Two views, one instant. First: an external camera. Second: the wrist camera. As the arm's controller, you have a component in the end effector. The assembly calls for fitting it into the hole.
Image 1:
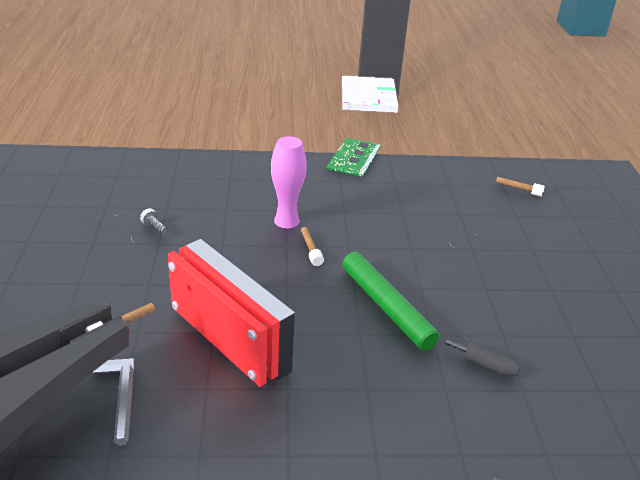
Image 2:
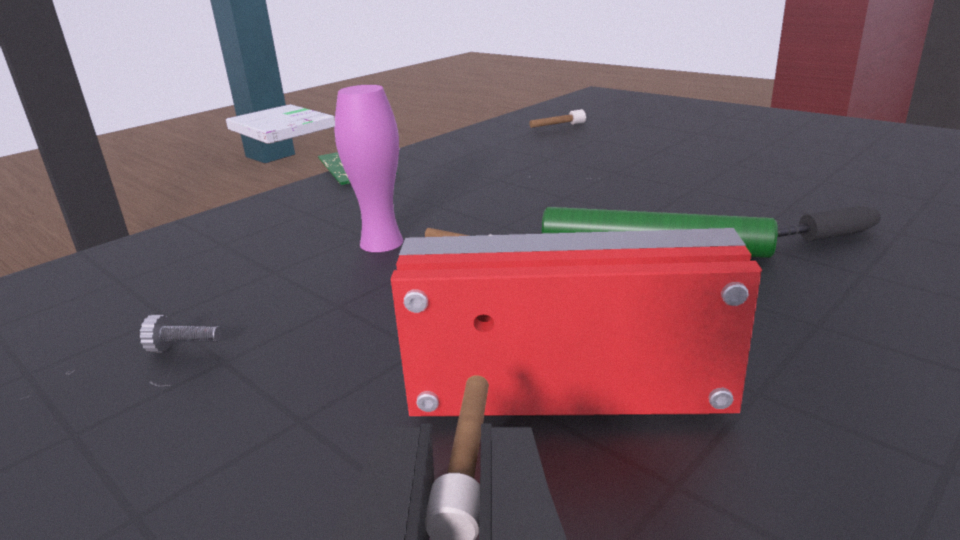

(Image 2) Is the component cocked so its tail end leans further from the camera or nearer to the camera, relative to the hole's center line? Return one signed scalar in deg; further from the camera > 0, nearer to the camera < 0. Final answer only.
1

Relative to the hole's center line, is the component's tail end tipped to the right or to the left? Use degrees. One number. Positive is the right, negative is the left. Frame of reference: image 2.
-3

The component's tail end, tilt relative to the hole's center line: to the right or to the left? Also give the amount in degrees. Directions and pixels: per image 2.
left, 3 degrees
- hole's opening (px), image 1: (189, 289)
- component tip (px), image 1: (152, 306)
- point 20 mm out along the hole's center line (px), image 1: (159, 303)
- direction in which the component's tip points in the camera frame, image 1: [0.77, -0.35, 0.54]
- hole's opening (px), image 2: (483, 323)
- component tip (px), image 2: (477, 384)
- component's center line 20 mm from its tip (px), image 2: (464, 453)
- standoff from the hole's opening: 24.0 mm
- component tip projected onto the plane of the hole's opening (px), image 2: (483, 323)
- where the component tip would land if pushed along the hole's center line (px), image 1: (189, 289)
